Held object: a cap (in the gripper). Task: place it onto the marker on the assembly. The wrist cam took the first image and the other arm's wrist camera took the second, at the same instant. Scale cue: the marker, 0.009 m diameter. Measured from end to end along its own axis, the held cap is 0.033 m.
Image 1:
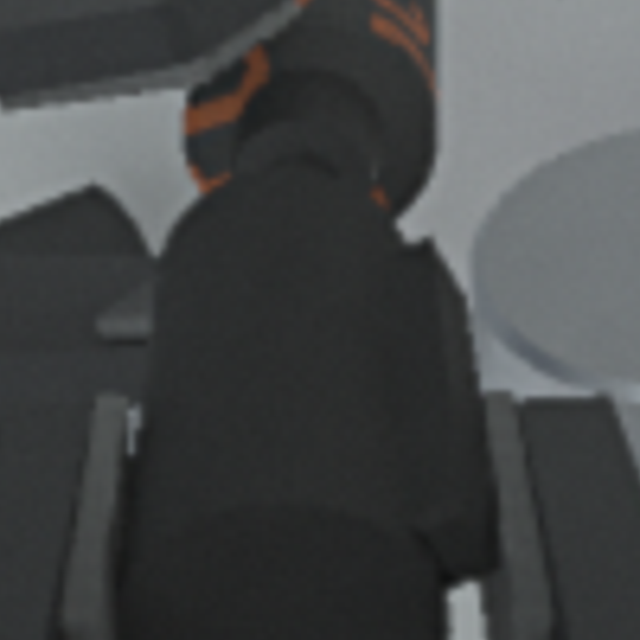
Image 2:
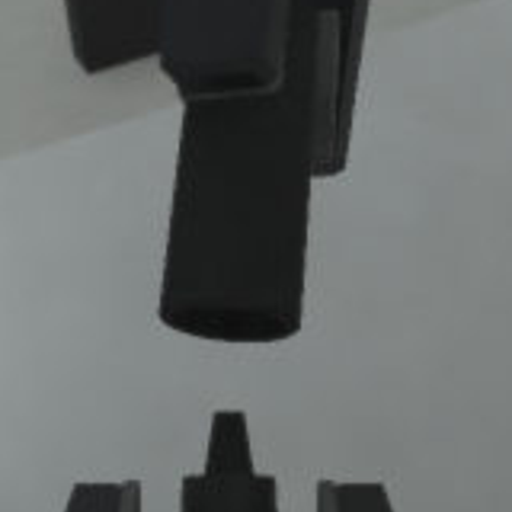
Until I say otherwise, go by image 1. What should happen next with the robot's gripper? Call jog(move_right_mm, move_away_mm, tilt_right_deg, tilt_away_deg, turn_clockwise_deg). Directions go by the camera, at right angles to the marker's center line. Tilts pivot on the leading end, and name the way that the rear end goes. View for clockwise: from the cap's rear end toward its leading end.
jog(0.0, 0.0, -4, -4, 0)
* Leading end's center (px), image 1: x=285, y=278
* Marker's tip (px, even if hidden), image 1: x=294, y=222
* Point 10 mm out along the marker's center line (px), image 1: x=283, y=290
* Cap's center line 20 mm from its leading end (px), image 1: x=283, y=475
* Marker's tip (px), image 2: x=229, y=413
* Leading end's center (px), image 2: x=229, y=324
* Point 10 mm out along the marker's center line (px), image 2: x=229, y=306
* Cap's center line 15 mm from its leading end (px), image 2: x=243, y=175
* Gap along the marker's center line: 8.3 mm
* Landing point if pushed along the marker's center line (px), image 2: x=229, y=413
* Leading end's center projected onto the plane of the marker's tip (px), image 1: x=295, y=222
